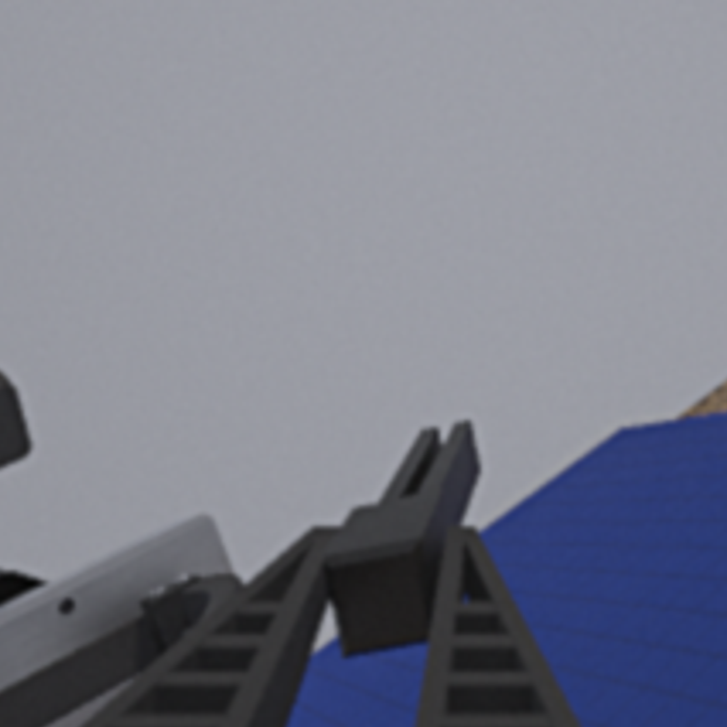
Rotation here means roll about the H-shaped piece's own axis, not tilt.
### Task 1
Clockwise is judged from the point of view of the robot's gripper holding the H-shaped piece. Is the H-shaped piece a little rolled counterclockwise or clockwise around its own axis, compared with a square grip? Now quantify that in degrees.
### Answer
12.2° counterclockwise
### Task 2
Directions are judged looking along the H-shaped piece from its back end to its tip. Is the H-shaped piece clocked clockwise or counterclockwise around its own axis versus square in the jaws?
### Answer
Counterclockwise
